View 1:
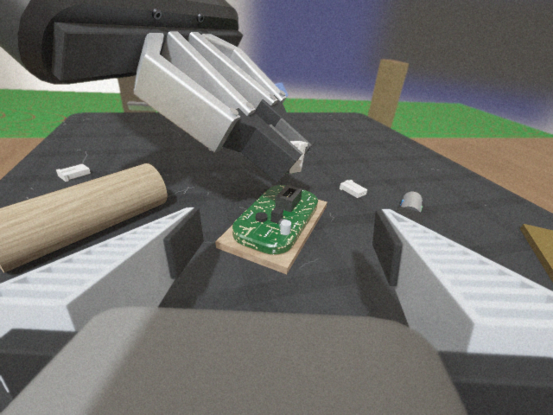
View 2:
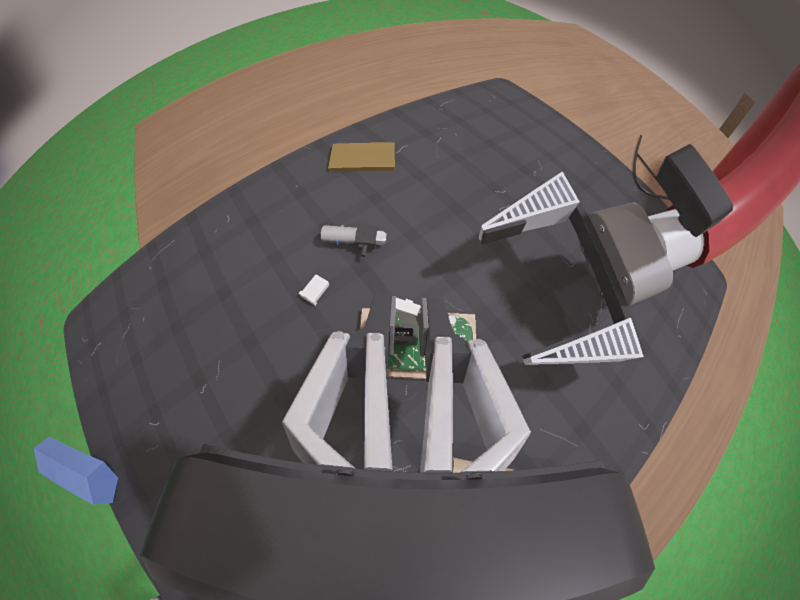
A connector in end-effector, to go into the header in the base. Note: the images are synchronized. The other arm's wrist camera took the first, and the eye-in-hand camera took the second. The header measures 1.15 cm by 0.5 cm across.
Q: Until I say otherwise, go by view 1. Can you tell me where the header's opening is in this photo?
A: (289, 192)
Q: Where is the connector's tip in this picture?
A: (292, 171)
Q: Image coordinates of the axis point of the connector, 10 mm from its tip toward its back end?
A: (295, 155)
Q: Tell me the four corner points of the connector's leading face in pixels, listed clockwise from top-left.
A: (283, 171), (295, 169), (301, 171), (289, 174)
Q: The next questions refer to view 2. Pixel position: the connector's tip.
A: (410, 319)
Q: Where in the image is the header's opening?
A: (403, 331)
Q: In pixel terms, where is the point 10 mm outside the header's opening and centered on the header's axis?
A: (404, 325)
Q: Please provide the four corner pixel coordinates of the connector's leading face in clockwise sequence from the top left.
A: (402, 312), (421, 319), (418, 326), (399, 320)
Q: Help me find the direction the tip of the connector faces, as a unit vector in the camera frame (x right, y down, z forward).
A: [0.14, 0.41, 0.90]
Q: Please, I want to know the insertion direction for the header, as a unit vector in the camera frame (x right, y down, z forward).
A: [-0.03, 0.40, 0.92]
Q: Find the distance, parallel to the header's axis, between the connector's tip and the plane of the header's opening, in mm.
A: 15.8 mm
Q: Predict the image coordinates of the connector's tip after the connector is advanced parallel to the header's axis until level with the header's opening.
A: (408, 329)
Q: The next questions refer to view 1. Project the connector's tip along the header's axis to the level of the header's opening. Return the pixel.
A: (289, 195)
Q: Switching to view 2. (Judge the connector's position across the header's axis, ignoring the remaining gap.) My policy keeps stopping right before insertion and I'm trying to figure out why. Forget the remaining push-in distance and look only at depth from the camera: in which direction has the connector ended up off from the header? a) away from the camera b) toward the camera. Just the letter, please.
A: a
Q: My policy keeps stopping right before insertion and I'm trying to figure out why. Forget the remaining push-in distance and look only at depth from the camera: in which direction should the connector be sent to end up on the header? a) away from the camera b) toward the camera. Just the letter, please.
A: b
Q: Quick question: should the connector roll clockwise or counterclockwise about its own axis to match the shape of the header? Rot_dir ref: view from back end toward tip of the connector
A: Counterclockwise
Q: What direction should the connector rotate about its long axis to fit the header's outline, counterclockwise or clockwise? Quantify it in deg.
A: 20° counterclockwise
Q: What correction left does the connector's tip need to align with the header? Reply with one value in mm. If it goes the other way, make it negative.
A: 2.8
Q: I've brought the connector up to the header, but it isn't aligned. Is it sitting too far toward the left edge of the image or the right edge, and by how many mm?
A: The right edge, 2.8 mm
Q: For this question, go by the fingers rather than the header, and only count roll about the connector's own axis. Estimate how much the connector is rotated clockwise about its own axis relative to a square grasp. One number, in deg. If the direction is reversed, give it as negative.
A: 20
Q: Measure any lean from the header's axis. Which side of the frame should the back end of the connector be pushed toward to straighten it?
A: Right
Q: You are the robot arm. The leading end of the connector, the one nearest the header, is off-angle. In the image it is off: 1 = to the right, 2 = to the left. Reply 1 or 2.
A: 1
